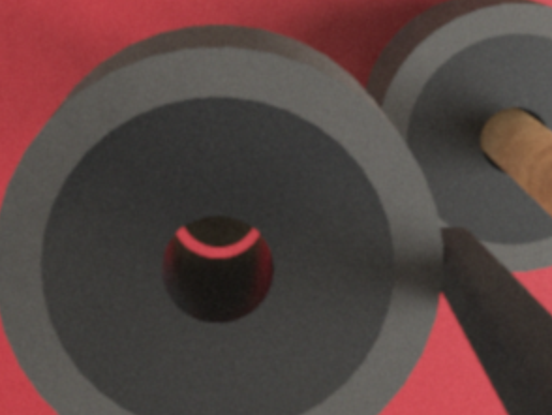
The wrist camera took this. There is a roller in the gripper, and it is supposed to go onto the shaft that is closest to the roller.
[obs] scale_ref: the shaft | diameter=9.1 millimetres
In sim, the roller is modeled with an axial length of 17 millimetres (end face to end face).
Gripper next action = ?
It's lined up and straight, so guide it straight on.
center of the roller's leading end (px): (218, 212)
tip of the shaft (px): (218, 210)
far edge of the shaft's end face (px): (218, 248)
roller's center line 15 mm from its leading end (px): (217, 260)
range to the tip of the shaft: 11.3 cm
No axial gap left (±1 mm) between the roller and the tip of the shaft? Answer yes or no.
yes
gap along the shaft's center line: 0.5 mm
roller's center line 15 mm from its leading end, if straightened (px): (218, 261)
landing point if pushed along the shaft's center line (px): (218, 210)
